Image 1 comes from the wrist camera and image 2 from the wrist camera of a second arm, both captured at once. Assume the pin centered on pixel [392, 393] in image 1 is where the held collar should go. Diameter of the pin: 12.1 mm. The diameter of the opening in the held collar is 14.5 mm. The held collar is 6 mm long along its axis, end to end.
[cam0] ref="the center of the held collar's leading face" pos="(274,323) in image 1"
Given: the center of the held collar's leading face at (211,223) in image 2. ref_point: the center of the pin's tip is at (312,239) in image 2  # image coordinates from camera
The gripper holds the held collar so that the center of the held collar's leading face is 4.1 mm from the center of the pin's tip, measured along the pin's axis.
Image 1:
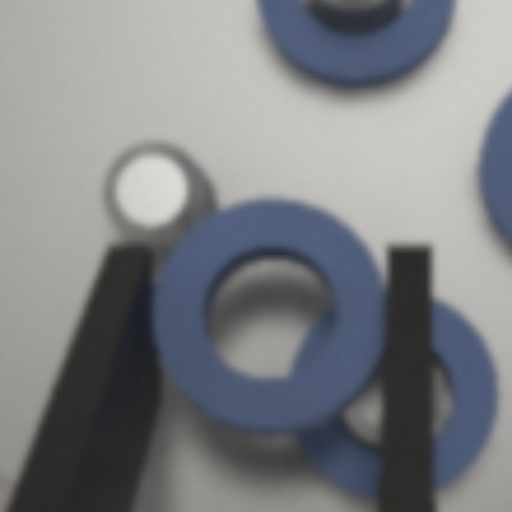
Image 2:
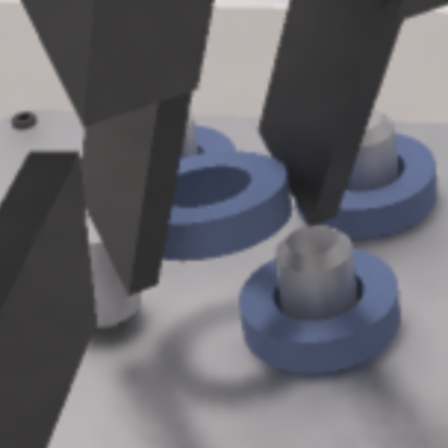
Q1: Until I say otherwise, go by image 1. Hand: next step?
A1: Swing the held collar's back end 9° down in the image, pivoting on its leading end. Move the held collar 13.1 mm right and 7.7 mm down in the image. Then guide it straight on.
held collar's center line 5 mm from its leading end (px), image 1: (271,314)
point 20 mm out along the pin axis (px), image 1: (390,392)
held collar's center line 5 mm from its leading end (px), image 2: (206,194)
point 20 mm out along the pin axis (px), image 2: (299,131)
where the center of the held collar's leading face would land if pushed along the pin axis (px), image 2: (214,244)
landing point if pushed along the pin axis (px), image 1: (276,325)

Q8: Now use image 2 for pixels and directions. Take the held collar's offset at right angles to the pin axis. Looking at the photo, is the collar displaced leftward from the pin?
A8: Yes

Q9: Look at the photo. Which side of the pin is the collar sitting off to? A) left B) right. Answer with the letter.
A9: A
